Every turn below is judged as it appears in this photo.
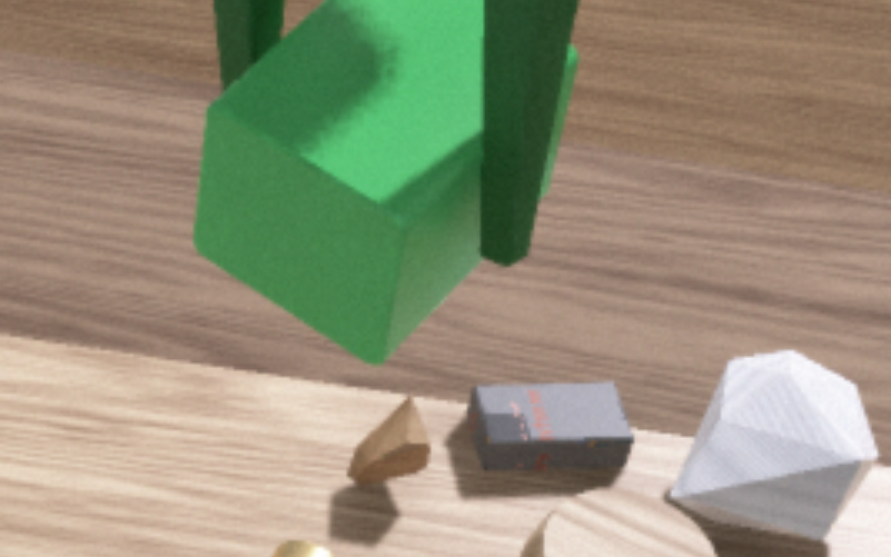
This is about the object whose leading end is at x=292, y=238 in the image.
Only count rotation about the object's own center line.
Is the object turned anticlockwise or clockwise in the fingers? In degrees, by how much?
clockwise, 15°
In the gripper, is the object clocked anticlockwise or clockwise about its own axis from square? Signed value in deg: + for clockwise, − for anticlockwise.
15
